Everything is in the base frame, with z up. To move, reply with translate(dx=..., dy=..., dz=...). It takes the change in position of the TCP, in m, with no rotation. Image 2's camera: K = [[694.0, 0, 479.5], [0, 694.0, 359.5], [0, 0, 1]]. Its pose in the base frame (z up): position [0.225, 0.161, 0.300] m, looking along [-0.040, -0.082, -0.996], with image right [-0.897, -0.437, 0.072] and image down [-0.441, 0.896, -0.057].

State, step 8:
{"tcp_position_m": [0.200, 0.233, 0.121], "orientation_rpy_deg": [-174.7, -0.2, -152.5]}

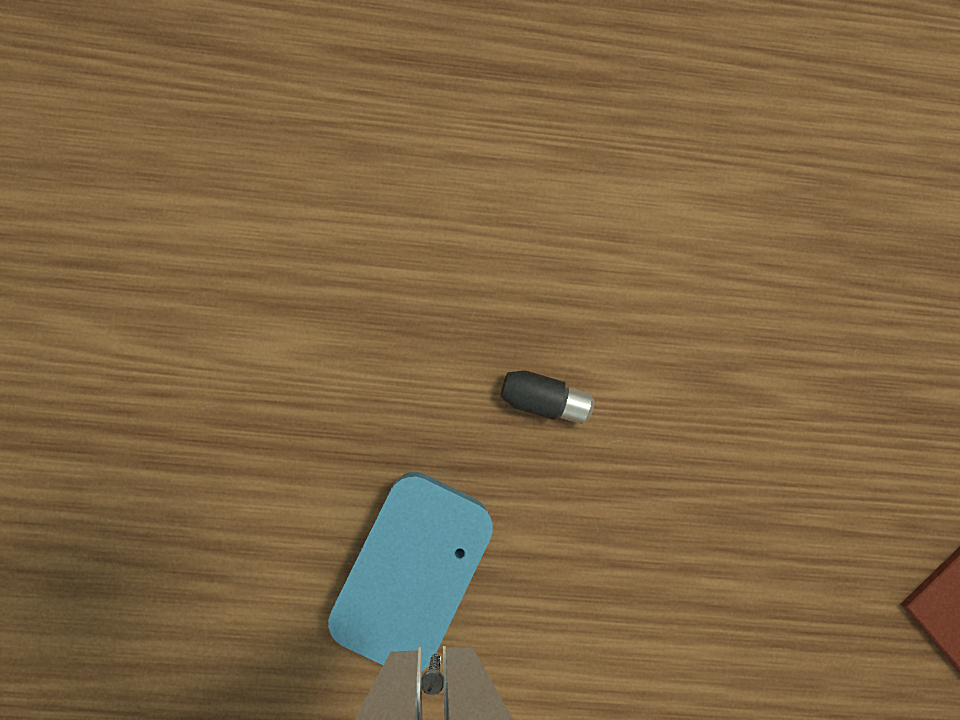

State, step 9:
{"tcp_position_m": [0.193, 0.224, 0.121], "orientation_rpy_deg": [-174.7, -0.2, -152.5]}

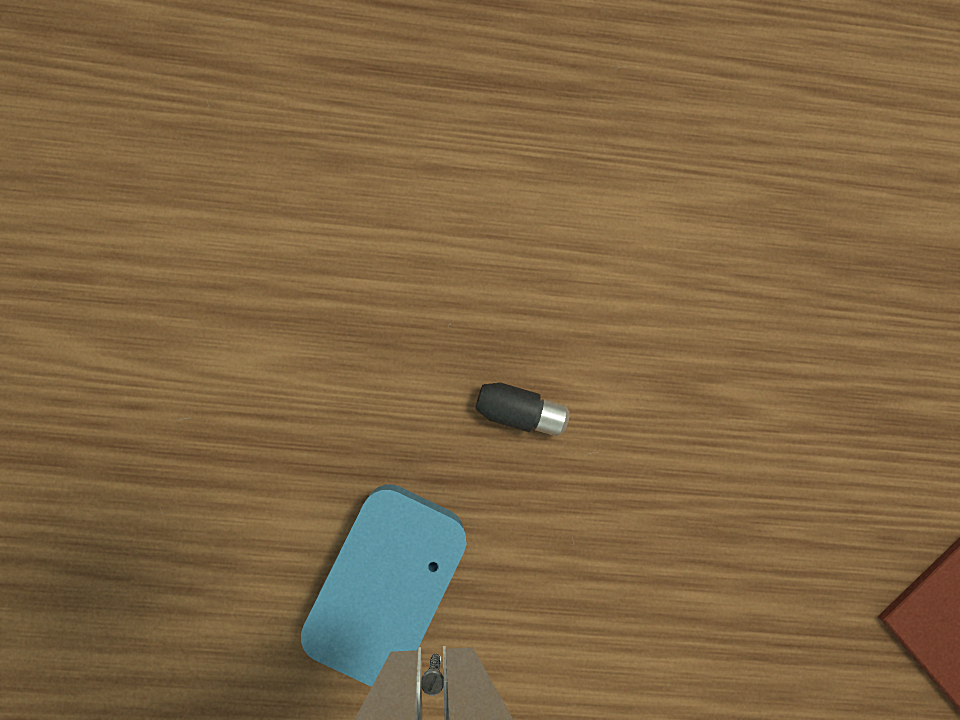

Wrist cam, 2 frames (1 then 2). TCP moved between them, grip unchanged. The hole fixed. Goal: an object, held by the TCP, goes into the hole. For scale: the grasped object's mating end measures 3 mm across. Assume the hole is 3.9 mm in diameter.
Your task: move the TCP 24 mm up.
translate(dx=0.000, dy=0.000, dz=0.024)

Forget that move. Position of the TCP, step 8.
[0.200, 0.233, 0.121]
